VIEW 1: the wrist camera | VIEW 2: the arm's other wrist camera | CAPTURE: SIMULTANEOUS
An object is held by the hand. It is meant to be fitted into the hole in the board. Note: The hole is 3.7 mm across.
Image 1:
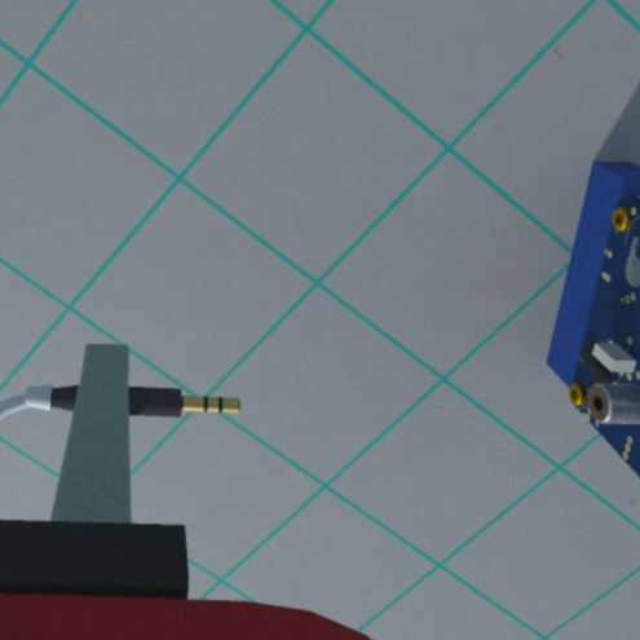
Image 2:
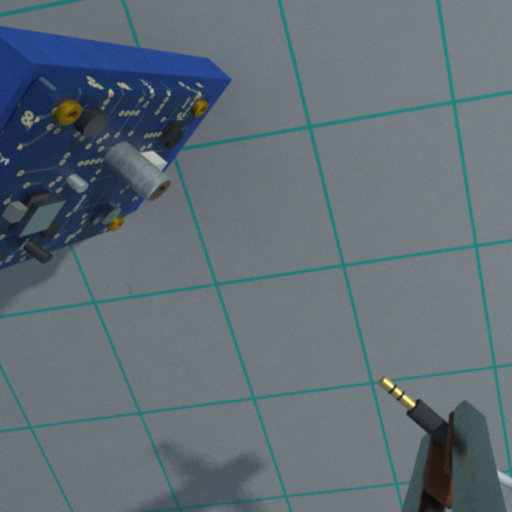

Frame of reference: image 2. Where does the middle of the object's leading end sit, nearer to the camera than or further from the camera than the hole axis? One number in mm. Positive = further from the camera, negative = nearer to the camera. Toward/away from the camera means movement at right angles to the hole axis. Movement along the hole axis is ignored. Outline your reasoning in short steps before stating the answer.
Image 2: tip at (381, 379), hole at (160, 190)
Image 1: tip at (239, 405), hole at (598, 403)
Let g be the gap along the axis, d the offset away from image 2's camera, and s the offset downward in image 2
s ≈ 1.5 mm
In image 2 it looks 81.1 mm out along the axis: 0.96 g + 0.27 d = 81.1
In image 1 it looks 2.5 mm across the axis (down is positive): -0.88 d - 0.48 s = 2.5
Solving: g = 85.5 mm, d = -3.7 mm
Answer: -3.7
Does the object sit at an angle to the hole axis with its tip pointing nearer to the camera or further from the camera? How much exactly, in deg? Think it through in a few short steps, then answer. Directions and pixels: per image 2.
If it were straight, the object would be seen about 102° from end-on
It's seen about 102° from end-on
Its rear end leans 102 - 102 = 0°
Answer: 0°
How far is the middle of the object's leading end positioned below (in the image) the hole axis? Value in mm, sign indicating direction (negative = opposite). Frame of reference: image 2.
1.5
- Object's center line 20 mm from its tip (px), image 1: (155, 401)
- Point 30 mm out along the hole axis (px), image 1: (470, 400)
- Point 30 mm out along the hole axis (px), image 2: (244, 259)
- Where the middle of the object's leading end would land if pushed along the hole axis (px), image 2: (153, 191)
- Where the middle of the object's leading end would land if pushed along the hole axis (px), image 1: (607, 414)
